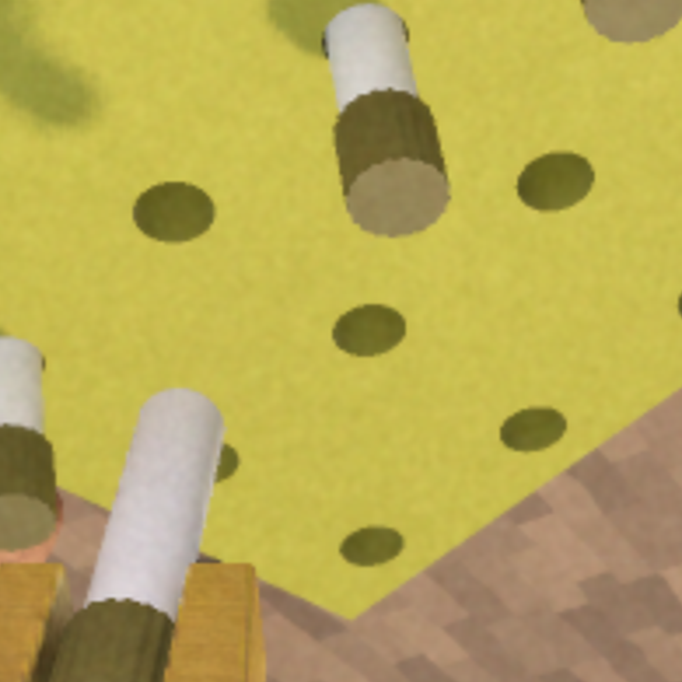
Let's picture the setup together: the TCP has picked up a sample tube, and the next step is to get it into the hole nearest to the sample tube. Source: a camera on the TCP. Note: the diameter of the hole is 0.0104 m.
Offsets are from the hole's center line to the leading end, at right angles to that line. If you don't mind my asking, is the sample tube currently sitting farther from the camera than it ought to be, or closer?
closer

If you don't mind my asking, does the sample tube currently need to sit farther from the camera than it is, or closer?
farther

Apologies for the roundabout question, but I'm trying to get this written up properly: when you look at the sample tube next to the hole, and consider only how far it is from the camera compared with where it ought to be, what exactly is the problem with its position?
It's too close to the camera

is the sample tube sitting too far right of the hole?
no

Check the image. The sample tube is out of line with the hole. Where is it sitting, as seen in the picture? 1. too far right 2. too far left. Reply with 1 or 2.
2

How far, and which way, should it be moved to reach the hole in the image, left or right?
1.4 mm right

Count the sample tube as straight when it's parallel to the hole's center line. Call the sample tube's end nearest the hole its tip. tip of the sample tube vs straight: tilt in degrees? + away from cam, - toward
+15°

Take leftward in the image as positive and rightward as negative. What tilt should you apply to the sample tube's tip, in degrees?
11°

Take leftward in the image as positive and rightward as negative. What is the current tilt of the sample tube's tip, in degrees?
-11°
